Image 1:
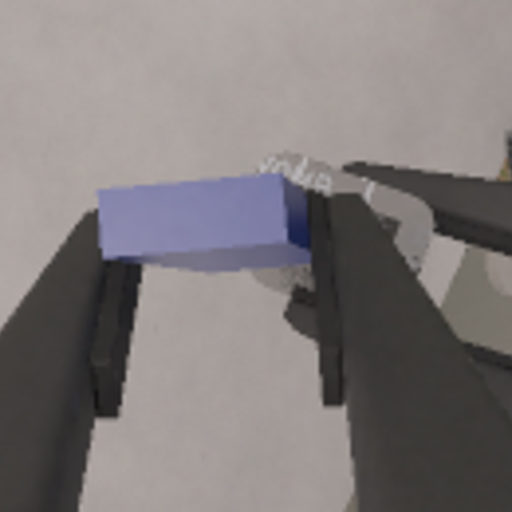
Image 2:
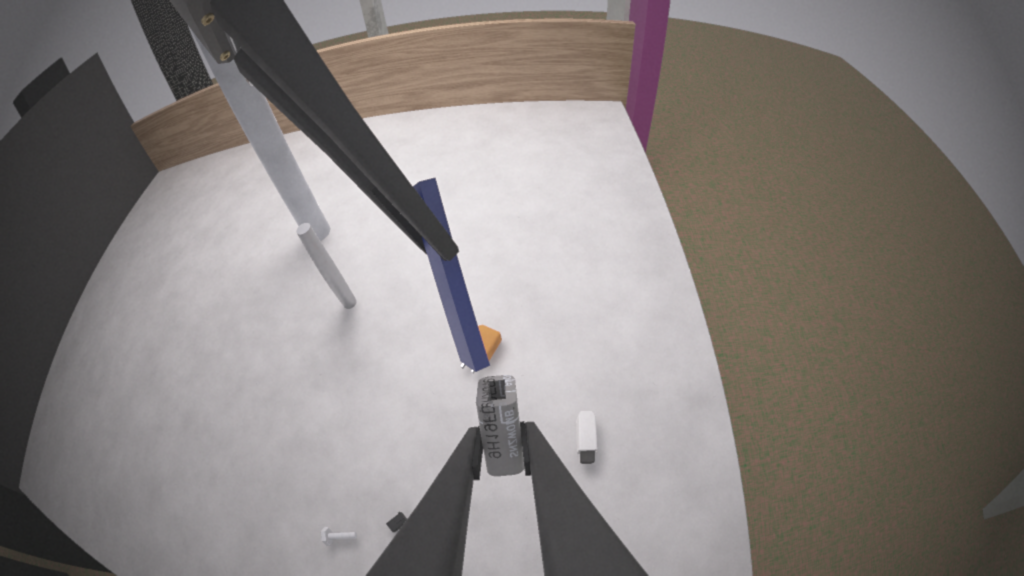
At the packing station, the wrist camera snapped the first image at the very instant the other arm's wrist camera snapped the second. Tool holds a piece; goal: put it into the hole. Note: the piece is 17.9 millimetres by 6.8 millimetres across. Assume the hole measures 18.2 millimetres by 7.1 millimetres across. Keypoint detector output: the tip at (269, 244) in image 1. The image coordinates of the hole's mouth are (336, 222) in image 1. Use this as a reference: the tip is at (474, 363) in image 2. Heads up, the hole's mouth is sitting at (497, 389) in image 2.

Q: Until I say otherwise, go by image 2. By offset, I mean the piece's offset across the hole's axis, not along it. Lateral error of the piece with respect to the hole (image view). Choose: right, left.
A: Left

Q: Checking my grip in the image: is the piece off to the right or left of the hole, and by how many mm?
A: Left, 7.8 mm

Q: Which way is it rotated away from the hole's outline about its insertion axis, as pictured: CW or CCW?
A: CCW

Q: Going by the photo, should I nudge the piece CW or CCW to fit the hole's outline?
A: Nudge it 26° CW.

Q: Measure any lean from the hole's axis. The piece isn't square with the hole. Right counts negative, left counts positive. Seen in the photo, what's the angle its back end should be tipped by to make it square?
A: -9°

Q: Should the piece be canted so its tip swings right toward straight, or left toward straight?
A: Left

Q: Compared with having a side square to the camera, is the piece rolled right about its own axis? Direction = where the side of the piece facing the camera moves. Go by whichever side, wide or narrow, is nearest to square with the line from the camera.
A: yes

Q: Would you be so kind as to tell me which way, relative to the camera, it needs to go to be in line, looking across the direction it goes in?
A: Toward the camera
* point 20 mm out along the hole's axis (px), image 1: (337, 194)
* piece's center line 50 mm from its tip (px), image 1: (227, 229)
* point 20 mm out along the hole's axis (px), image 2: (491, 345)
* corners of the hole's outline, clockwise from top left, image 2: (488, 381), (505, 379), (505, 398), (488, 400)
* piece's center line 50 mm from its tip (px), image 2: (440, 250)
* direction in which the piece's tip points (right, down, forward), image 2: [0.26, 0.94, 0.21]
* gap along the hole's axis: 9.7 mm
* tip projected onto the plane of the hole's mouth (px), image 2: (477, 384)
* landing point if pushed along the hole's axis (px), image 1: (271, 256)

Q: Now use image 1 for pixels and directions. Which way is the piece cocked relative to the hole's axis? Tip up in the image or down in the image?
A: up

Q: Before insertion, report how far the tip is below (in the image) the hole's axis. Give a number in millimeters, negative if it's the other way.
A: 5.2
